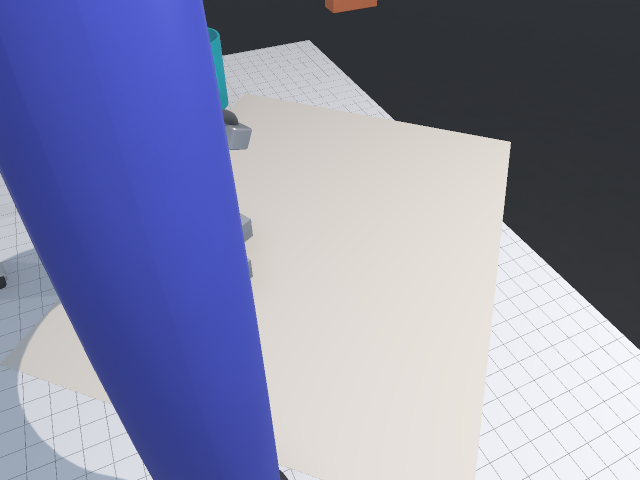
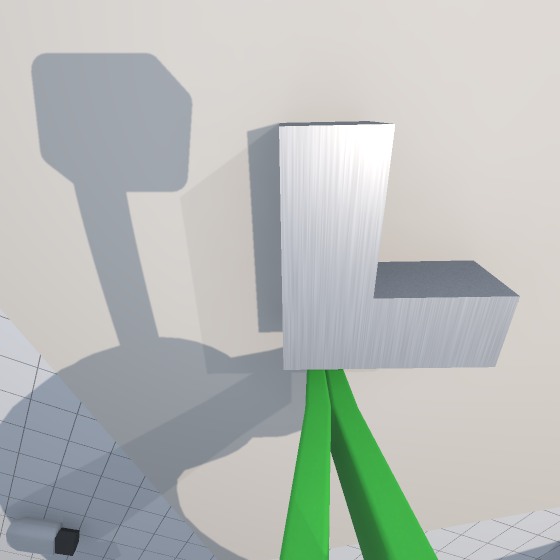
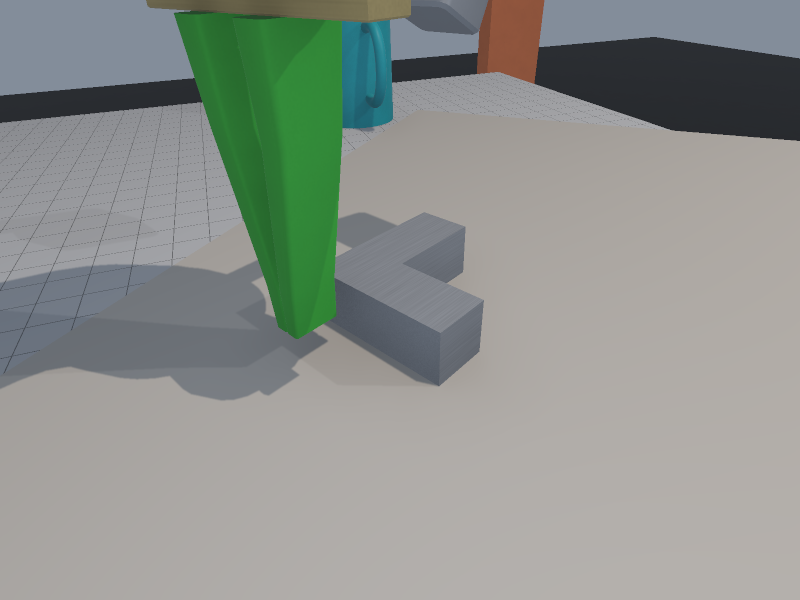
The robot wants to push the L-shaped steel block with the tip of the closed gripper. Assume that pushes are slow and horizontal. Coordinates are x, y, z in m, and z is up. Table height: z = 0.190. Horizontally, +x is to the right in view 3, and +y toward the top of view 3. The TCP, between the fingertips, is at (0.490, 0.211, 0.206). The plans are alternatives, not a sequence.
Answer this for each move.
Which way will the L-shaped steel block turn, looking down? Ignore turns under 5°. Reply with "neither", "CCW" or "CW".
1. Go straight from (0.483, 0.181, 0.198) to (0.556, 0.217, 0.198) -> CCW
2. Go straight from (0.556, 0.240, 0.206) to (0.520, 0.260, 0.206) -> CCW
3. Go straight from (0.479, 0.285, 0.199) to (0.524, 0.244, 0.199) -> neither
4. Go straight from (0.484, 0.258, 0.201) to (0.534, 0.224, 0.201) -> CCW
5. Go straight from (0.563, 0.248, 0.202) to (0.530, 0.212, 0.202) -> CW
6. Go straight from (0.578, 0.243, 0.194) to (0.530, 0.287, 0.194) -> CCW
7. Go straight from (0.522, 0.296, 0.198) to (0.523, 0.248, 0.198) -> neither
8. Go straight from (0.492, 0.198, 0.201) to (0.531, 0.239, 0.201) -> neither
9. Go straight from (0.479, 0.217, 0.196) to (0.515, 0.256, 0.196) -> CW
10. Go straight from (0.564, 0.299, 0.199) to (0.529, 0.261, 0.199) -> CCW
